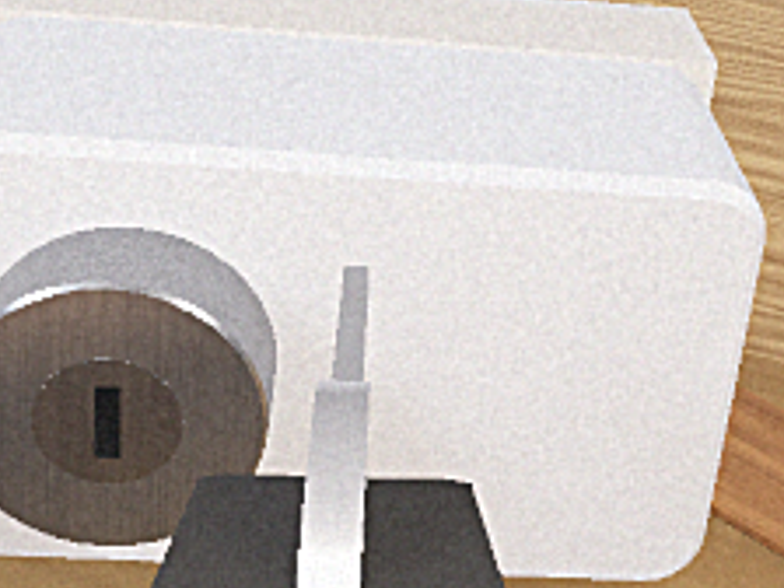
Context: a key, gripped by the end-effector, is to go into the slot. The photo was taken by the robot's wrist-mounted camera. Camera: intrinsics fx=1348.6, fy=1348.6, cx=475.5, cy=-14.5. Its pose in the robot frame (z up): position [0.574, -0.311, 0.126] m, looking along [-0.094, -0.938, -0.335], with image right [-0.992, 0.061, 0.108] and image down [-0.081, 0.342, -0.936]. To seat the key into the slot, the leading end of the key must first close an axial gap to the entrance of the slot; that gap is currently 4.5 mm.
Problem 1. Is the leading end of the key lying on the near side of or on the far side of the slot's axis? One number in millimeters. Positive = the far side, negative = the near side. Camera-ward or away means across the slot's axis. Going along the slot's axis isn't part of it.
-19.9

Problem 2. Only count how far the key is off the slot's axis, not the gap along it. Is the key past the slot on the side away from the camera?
No

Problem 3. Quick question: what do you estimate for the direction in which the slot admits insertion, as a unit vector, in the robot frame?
[0.00, -1.00, 0.00]

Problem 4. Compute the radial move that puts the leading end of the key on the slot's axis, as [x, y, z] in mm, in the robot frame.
[21.1, 0.0, -17.7]

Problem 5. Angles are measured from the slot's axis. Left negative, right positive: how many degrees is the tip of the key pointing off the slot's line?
2.5°

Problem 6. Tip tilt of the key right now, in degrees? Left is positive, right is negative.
-2.5°

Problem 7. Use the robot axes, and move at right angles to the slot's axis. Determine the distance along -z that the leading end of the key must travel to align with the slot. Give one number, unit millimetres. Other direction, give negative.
17.7

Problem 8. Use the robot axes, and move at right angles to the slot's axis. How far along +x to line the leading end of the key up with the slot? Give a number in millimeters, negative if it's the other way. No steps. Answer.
21.1

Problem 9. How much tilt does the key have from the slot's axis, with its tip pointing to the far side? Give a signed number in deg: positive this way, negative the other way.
9.5

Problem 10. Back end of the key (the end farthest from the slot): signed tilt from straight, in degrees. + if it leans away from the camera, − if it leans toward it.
-9.5°

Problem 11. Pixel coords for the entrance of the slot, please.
(107, 422)

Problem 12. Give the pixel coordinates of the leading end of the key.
(356, 294)

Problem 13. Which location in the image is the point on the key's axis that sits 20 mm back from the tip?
(345, 410)

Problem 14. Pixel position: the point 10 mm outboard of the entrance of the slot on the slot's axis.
(83, 500)

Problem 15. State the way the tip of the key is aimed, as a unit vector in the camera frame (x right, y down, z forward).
[-0.05, -0.18, 0.98]

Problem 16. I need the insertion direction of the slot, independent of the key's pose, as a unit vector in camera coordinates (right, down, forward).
[-0.06, -0.34, 0.94]

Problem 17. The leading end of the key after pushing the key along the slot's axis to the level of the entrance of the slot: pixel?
(357, 265)

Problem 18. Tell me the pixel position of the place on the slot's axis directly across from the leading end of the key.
(97, 456)

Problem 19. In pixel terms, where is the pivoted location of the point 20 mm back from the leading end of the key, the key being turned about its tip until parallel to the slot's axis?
(349, 454)

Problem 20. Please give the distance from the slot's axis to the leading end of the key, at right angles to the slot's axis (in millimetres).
27.5
